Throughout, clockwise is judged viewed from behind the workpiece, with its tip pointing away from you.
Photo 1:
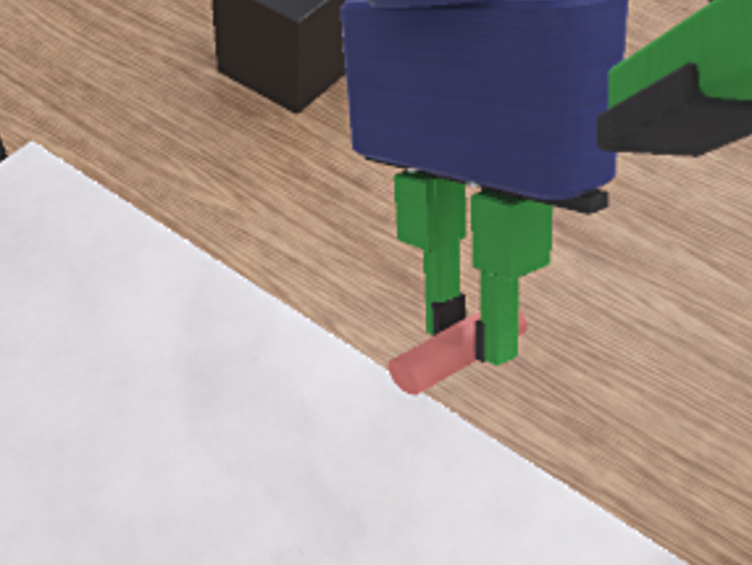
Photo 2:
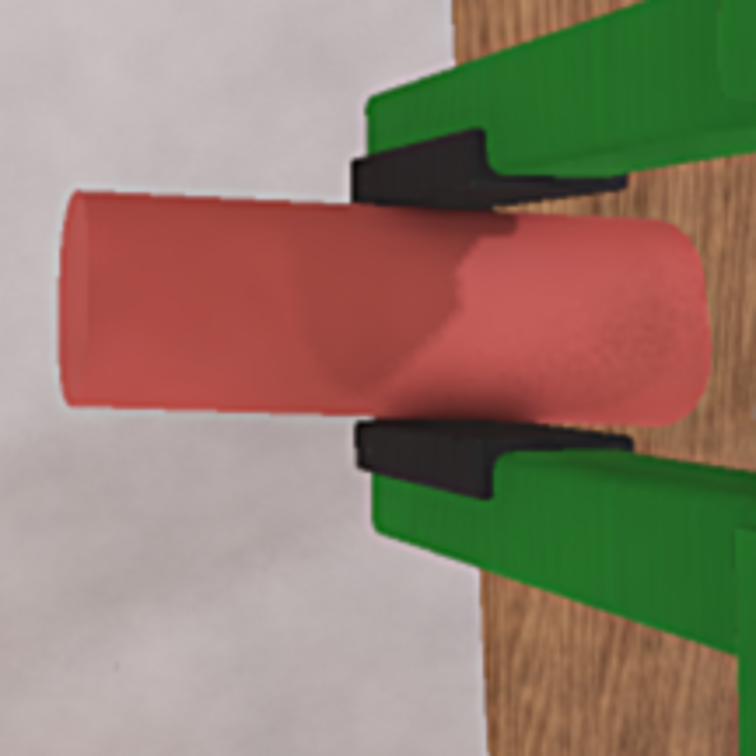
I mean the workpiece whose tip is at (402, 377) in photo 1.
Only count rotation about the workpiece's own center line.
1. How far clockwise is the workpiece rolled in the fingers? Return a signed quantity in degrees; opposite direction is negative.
+8
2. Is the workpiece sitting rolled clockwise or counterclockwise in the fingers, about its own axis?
clockwise
